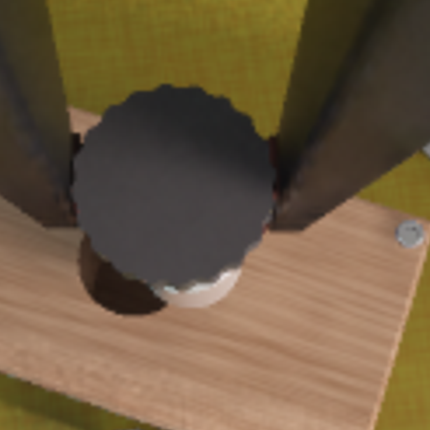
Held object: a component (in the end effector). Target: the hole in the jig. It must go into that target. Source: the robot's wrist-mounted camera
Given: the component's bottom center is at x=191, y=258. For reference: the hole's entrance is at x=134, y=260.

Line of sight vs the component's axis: 7.0 deg
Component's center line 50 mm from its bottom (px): x=183, y=227

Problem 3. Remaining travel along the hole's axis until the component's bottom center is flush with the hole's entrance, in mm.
Unclear from nearly end-on: about 0 to 21 mm. A side view would settle it.
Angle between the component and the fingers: 8.6 deg
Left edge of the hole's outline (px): x=77, y=260

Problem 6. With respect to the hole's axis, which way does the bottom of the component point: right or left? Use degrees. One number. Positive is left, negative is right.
-1.5
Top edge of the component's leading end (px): x=190, y=213
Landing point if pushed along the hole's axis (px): x=191, y=260
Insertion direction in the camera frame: [0.05, 0.20, 0.98]

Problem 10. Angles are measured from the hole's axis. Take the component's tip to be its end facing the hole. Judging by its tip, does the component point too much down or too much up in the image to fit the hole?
up

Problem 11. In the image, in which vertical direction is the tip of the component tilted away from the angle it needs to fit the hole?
Up
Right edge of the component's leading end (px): x=236, y=257
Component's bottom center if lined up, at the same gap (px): x=133, y=258
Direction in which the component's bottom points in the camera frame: [0.08, 0.13, 0.99]
